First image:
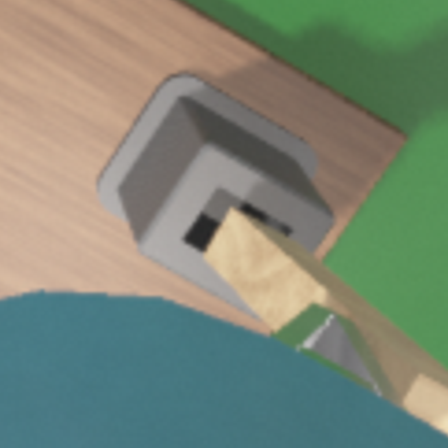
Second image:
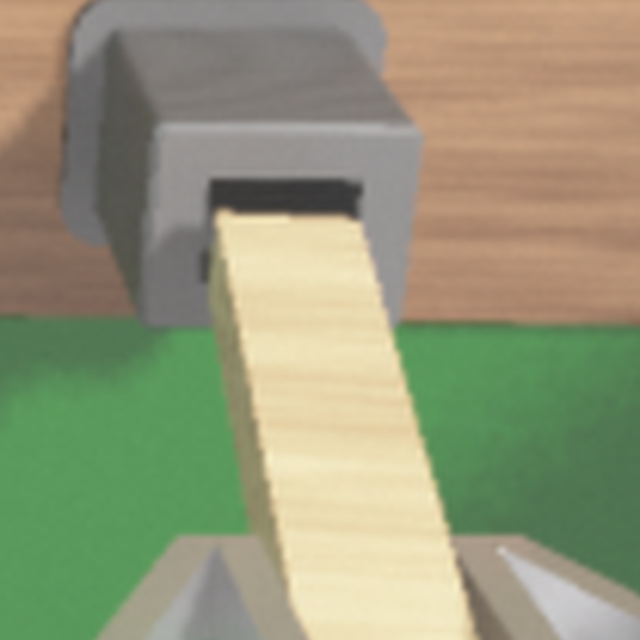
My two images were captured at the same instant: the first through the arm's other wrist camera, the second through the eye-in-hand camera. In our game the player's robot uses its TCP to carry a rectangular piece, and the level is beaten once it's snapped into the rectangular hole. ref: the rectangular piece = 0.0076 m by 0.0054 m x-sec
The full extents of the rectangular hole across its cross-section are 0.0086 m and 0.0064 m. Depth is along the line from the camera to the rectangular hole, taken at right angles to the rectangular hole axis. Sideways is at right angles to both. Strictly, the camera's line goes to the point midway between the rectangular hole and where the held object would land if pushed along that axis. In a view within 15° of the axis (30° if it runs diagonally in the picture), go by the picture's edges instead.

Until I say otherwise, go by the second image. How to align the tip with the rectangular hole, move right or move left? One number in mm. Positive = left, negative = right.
-0.6
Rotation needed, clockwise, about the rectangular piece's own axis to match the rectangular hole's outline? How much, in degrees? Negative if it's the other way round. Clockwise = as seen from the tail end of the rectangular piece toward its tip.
1
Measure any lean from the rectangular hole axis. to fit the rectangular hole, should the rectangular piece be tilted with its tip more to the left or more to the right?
left
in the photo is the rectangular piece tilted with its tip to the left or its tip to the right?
right
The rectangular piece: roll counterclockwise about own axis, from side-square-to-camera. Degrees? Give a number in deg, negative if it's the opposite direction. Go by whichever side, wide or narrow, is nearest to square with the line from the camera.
-17
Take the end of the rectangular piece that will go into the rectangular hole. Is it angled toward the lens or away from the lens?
Toward the lens
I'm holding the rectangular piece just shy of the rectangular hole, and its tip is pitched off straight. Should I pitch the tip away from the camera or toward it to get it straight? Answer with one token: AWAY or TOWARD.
AWAY
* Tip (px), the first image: [250, 249]
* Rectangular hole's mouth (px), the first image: [237, 235]
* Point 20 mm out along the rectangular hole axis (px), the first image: [289, 334]
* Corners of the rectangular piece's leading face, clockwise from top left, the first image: [232, 207], [297, 242], [268, 291], [202, 257]
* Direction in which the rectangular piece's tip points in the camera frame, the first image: [-0.18, -0.15, 0.97]
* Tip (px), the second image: [282, 257]
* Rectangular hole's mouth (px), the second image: [280, 231]
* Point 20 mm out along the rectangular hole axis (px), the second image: [382, 417]
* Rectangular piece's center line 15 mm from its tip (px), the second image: [322, 431]
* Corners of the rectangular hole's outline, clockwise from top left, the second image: [208, 178], [363, 180], [351, 284], [198, 282]
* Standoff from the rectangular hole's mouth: 2.9 mm
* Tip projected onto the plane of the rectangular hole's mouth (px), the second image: [269, 233]
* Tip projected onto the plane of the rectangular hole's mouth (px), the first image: [243, 236]
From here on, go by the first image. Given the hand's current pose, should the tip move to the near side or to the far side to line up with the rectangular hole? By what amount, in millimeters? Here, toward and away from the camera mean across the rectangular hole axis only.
Near side, 0.4 mm
